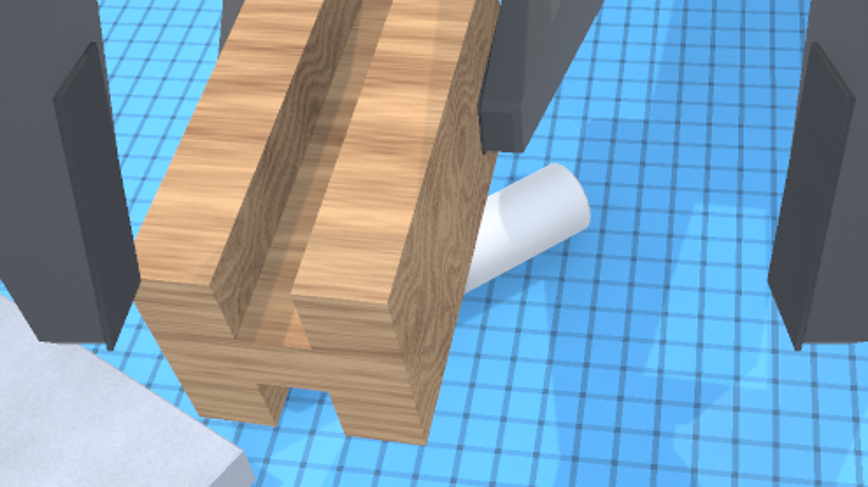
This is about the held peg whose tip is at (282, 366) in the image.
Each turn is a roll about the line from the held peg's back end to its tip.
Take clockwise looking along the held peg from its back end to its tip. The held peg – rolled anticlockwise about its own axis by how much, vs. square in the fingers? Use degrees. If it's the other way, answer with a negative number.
-2

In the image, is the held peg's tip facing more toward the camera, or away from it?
toward

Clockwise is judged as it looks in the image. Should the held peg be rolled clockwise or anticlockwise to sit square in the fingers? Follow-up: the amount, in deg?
2° clockwise

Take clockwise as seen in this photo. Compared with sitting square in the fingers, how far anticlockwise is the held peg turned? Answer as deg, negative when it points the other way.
2
